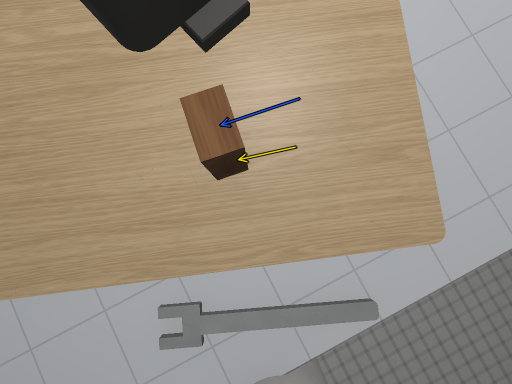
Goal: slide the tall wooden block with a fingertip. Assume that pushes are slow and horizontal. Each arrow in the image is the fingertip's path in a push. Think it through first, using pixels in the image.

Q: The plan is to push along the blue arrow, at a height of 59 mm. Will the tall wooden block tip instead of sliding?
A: Center of mass: [219, 140]
Path: [299, 98] to [221, 124]
The push is 59 mm up, and the edge of the base is 13 mm past the center of mass.
Tipping takes table friction over about 0.2, and most tables have more.
Answer: Yes
